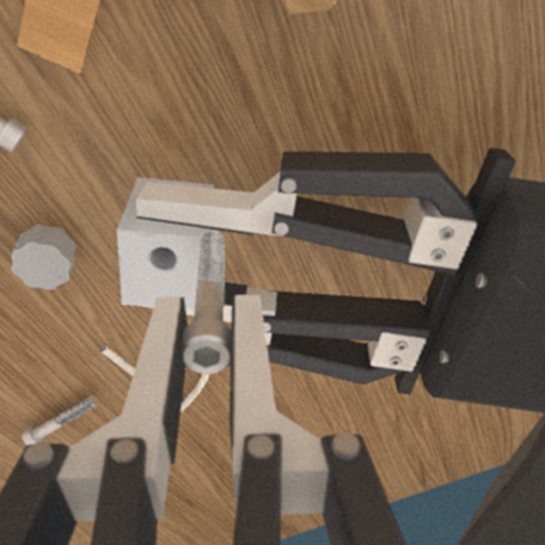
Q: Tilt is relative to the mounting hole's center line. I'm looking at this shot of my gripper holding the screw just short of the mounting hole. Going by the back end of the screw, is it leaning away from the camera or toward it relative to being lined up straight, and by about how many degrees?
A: Toward the camera, 2°
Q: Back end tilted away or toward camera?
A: toward
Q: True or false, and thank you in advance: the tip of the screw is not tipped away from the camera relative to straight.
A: False
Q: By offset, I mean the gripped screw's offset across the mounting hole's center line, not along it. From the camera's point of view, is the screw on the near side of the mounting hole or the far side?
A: The near side.
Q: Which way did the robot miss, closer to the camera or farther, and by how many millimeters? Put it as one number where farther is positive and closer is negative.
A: -10.9 mm
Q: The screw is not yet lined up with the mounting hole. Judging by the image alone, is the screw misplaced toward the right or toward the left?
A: Toward the right
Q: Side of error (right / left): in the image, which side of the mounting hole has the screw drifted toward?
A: Right
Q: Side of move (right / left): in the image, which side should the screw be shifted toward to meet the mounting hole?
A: Left
